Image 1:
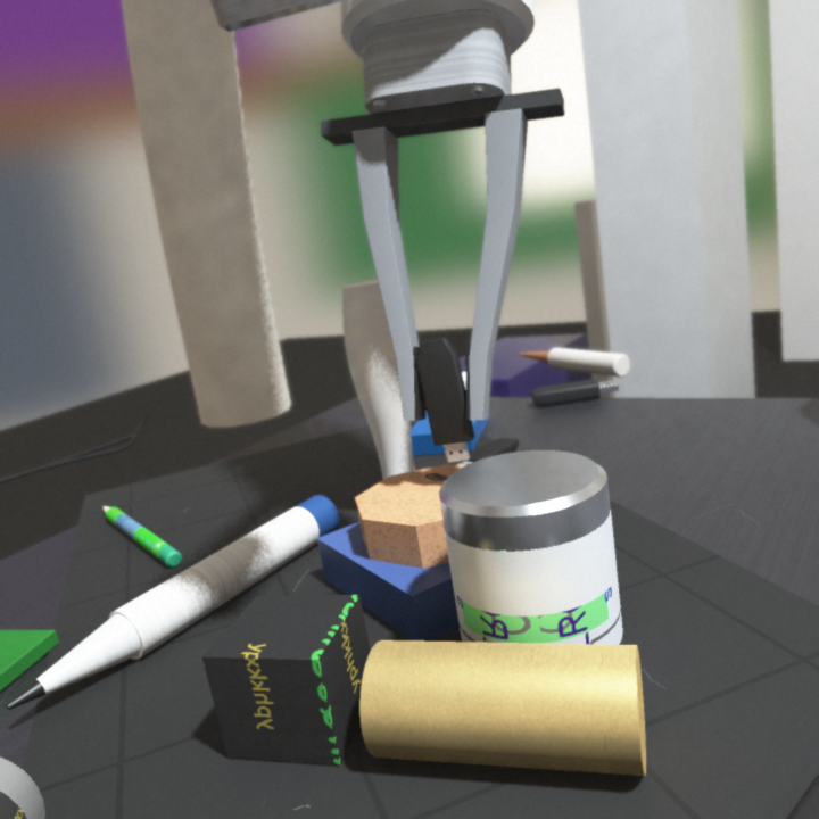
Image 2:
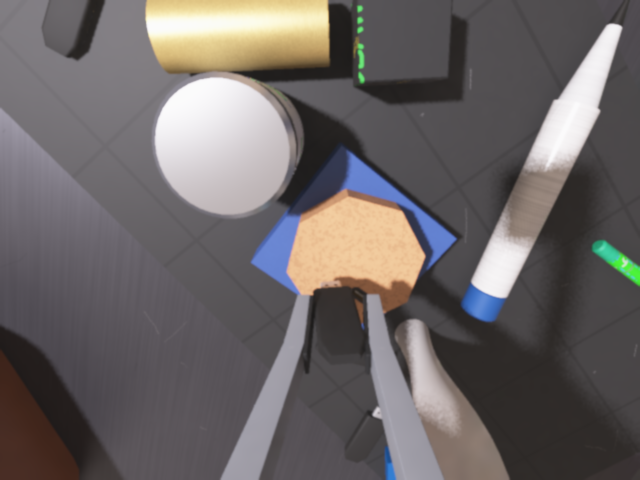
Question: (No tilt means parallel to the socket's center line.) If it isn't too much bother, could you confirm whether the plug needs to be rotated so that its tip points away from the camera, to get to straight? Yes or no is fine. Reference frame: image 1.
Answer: Yes

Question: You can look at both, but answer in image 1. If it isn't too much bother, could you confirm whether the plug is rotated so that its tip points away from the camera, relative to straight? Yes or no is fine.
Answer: No

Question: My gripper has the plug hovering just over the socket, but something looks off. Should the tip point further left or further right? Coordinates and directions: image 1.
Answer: Further left.

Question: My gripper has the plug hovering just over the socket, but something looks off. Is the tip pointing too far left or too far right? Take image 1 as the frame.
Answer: Too far right.

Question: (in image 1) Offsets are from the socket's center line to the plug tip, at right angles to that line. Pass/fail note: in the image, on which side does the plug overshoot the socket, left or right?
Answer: Right

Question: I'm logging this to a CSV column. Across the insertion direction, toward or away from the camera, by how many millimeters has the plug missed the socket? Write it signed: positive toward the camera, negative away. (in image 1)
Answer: 15.1

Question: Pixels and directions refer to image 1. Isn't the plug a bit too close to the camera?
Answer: Yes
